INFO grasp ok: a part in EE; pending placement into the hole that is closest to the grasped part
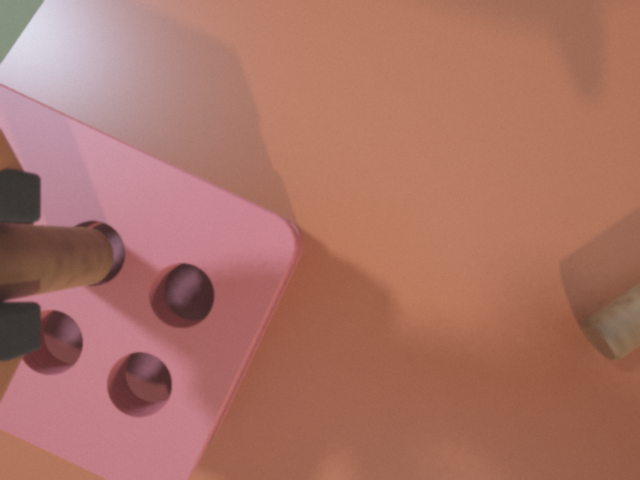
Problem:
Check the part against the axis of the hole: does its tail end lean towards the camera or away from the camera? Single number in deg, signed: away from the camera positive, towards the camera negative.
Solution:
0

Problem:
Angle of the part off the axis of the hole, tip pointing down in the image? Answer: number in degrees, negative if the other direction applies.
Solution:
0
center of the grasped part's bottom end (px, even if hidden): (86, 256)
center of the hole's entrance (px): (92, 253)
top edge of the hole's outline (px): (90, 220)
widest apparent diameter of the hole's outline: 65 px
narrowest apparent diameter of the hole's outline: 65 px
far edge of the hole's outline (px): (60, 255)
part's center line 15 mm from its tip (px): (33, 259)
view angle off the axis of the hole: 28 degrees
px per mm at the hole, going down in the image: 5.4
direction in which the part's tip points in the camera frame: [0.00, 0.00, 1.00]
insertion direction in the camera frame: [0.00, 0.00, 1.00]
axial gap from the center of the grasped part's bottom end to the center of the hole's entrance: 1 mm
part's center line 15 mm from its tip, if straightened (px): (33, 260)
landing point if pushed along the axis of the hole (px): (89, 256)
